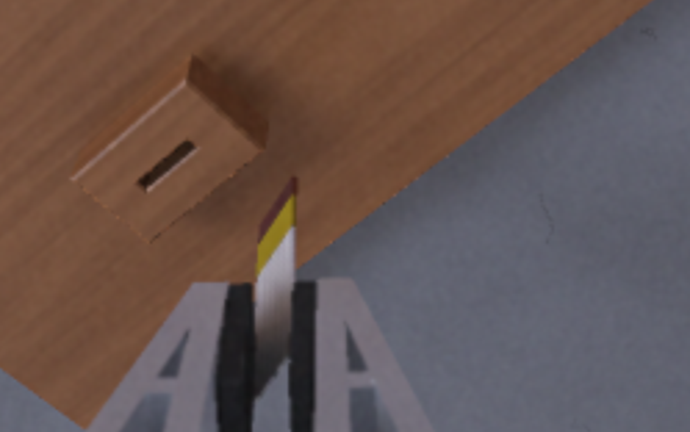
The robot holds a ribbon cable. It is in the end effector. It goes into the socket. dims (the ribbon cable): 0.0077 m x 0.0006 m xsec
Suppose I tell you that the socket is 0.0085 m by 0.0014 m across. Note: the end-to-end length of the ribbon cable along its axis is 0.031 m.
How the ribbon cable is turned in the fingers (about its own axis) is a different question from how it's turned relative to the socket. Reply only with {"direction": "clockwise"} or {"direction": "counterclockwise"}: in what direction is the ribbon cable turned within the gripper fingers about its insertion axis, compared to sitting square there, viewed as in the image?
{"direction": "clockwise"}
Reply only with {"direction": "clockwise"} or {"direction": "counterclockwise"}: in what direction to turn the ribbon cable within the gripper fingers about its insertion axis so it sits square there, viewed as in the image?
{"direction": "counterclockwise"}
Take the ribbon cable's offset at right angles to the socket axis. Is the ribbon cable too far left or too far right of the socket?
right
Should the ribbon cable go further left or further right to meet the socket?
left
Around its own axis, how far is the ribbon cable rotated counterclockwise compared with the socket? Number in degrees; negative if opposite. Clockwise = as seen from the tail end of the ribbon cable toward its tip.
+16
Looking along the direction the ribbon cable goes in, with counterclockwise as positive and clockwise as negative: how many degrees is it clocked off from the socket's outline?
16°
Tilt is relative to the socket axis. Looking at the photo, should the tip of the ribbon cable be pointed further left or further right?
It should be pointed further right.
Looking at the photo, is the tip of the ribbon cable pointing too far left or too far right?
It's pointing too far left.
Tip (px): (278, 202)
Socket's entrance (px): (166, 166)
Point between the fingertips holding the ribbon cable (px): (274, 326)
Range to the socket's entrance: 16.2 cm
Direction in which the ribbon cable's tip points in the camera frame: [-0.03, -0.54, 0.84]
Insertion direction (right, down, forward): [0.02, -0.55, 0.84]
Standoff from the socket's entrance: 5 mm
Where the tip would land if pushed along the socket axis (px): (280, 177)
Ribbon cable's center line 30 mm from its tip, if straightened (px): (257, 378)
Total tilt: 3°
